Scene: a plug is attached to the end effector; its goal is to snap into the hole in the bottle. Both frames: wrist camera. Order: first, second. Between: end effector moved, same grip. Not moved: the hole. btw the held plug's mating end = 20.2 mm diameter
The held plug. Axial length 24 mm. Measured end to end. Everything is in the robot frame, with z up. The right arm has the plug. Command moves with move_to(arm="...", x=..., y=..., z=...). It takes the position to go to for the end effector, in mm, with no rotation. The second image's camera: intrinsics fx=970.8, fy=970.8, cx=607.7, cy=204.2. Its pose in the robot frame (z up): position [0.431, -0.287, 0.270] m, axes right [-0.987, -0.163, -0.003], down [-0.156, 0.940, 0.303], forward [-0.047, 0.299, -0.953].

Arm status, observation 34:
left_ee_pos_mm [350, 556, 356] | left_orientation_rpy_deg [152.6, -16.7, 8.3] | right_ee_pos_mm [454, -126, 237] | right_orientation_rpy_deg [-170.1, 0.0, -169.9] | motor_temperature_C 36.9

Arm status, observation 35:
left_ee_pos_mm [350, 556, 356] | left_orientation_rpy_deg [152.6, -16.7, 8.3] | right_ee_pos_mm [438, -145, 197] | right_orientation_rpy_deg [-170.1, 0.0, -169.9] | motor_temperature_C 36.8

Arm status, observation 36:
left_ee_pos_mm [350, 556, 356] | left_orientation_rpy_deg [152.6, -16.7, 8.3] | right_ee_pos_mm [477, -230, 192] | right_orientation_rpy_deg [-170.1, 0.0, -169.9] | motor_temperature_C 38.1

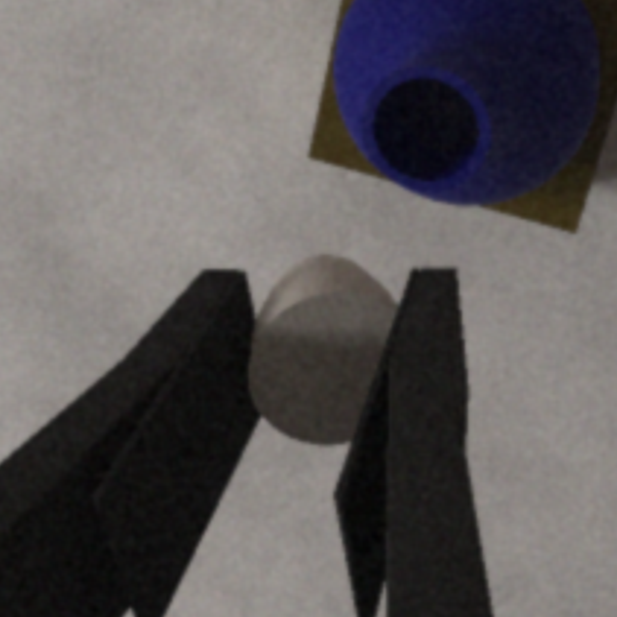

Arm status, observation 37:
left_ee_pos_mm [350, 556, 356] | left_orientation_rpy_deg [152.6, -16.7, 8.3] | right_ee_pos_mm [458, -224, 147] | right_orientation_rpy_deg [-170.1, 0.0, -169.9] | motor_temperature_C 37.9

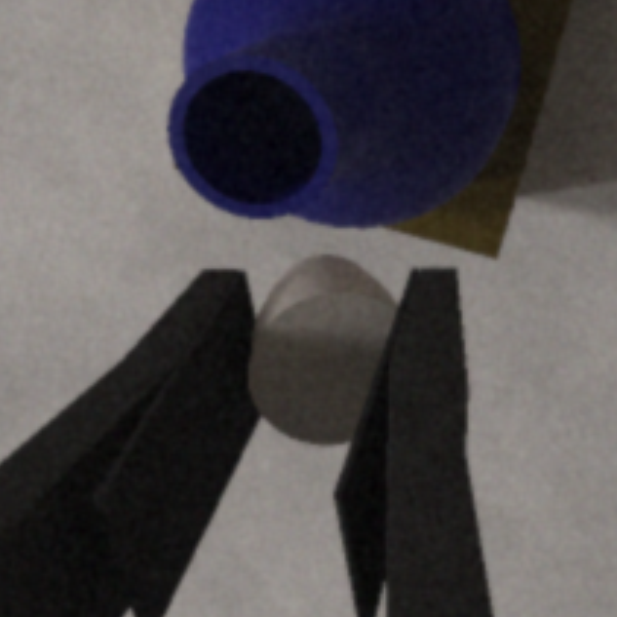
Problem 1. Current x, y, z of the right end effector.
[458, -224, 147]
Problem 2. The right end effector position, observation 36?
[477, -230, 192]
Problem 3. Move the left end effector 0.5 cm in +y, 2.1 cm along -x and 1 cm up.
move_to(arm="left", x=329, y=561, z=366)
